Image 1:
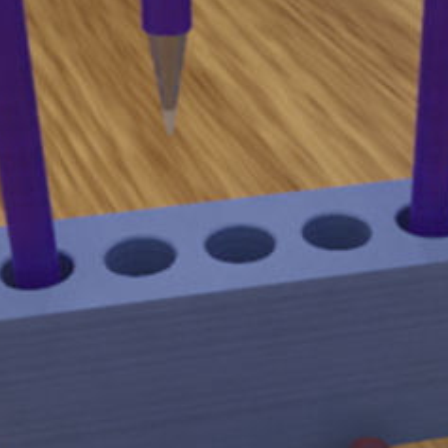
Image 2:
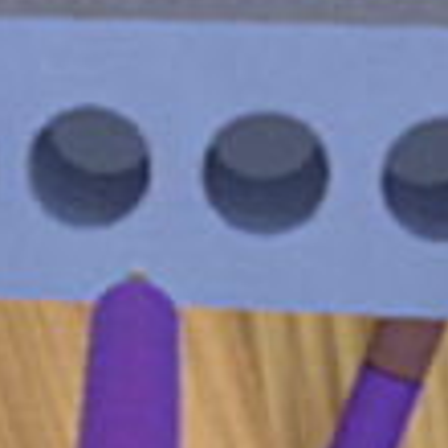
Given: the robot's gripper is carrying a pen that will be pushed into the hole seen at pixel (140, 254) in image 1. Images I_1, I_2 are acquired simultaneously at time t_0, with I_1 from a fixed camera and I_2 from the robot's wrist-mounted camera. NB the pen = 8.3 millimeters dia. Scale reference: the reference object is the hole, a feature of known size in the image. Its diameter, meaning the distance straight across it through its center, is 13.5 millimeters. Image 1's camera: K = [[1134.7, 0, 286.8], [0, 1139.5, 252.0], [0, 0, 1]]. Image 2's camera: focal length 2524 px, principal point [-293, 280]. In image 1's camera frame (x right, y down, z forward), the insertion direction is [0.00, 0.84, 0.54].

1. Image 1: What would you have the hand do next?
Swing the pen's back end 2 degrees left, pivoting on its leading end. Shift the pen 0.0070 m left and 0.0039 m to the far side. Then push it straight in.
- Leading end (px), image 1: [169, 133]
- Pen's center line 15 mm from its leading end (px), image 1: [167, 51]
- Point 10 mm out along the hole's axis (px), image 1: [135, 208]
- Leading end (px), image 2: [136, 270]
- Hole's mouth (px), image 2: [88, 169]
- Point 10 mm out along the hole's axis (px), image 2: [82, 188]
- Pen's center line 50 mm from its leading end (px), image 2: [129, 428]
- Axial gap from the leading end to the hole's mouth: 0.0266 m
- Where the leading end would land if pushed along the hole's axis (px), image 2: [148, 211]
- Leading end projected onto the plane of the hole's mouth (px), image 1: [178, 263]
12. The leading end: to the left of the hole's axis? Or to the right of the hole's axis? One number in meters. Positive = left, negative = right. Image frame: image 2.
-0.0066
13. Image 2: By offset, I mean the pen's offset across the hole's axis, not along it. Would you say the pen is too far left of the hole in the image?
No
